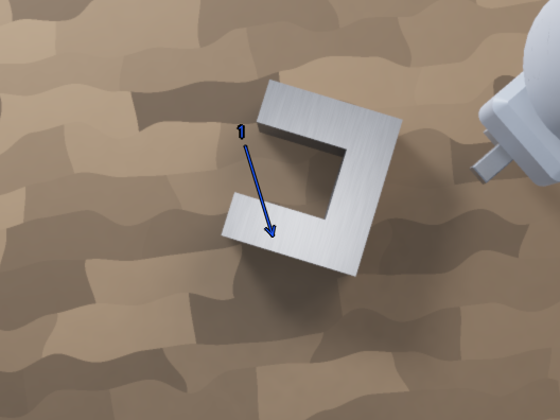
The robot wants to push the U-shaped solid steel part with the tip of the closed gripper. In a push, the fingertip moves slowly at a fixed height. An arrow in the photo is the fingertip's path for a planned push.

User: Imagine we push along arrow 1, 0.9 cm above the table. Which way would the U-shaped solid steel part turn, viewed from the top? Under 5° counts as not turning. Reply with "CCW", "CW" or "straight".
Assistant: CCW
